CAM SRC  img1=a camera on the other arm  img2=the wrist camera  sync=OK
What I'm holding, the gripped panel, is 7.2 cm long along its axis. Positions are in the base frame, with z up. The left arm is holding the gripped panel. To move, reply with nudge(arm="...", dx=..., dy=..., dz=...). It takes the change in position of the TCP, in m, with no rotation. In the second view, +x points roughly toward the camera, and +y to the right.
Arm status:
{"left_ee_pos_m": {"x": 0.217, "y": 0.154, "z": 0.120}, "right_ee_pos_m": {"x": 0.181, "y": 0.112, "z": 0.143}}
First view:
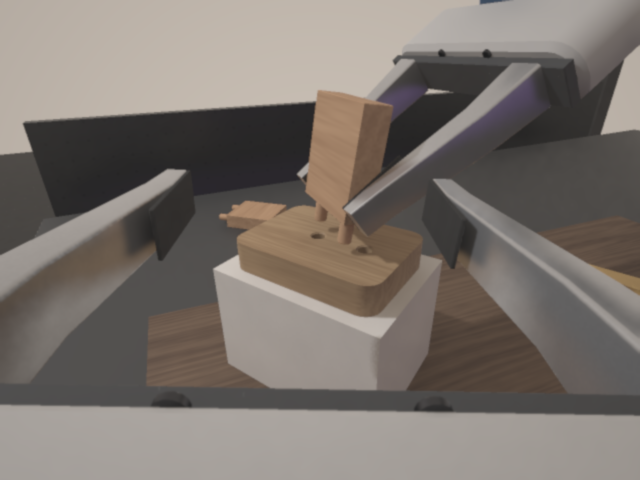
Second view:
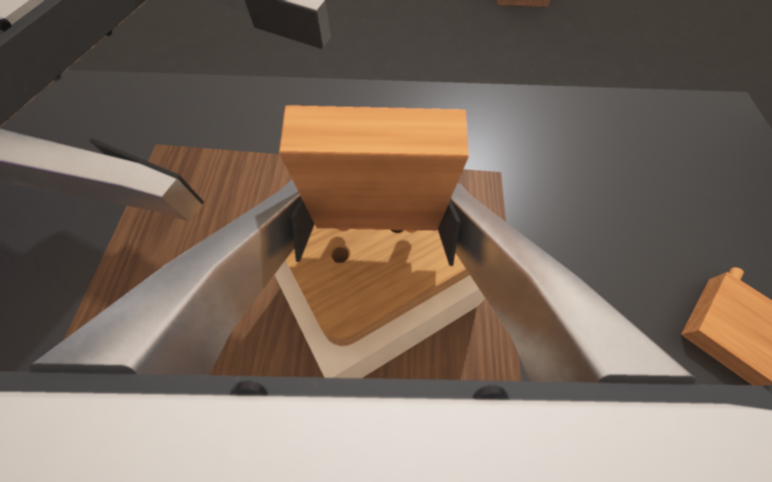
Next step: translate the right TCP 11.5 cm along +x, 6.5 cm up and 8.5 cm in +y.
nudge(arm="right", dx=0.115, dy=0.085, dz=0.065)
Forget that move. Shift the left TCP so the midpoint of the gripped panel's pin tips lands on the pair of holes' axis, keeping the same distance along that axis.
nudge(arm="left", dx=0.004, dy=-0.004, dz=0.000)
